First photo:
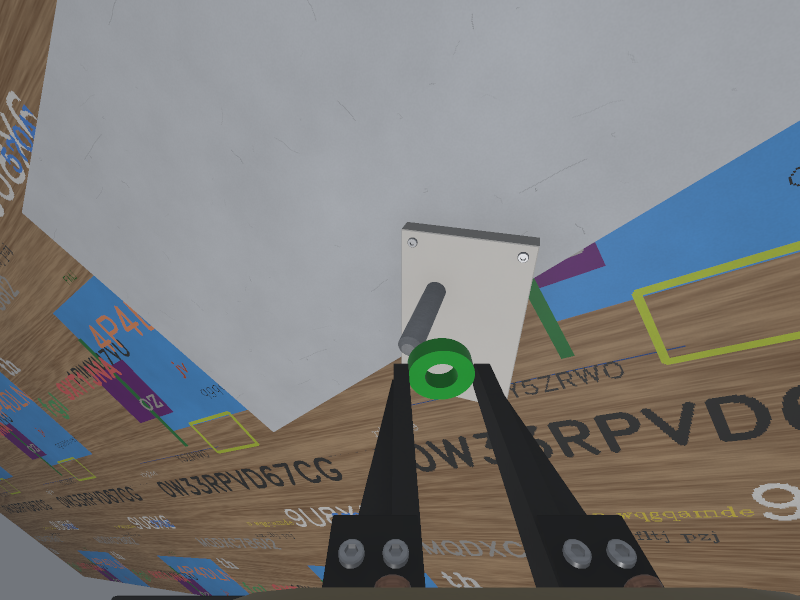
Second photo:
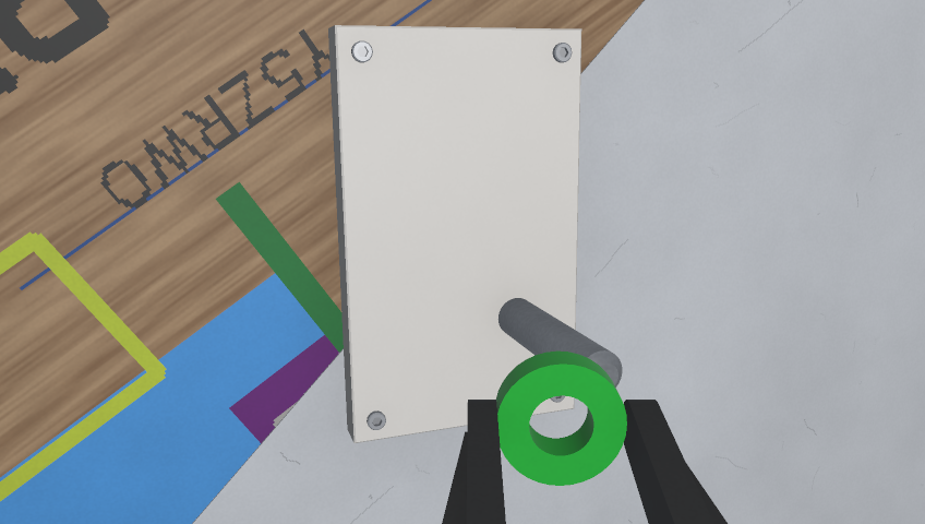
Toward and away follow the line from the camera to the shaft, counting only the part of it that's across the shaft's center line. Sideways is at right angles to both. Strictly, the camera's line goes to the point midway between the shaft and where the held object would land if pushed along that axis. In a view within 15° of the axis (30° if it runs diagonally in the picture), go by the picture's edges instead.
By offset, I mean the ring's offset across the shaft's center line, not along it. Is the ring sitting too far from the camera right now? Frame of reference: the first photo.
No
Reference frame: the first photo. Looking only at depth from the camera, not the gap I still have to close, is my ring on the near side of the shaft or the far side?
It's on the near side.
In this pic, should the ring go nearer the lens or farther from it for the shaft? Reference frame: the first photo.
Farther
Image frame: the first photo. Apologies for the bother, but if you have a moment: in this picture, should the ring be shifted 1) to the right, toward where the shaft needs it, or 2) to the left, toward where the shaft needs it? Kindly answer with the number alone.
2
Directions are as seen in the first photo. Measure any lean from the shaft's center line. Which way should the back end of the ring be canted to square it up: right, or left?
It should be canted left.
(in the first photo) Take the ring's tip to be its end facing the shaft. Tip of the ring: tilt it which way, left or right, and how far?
18° to the right
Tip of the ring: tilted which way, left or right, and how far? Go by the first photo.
18° to the left
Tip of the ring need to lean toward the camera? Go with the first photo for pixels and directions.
Yes
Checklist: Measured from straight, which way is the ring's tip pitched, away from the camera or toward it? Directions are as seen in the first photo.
The tip is pitched 5° away from the camera.
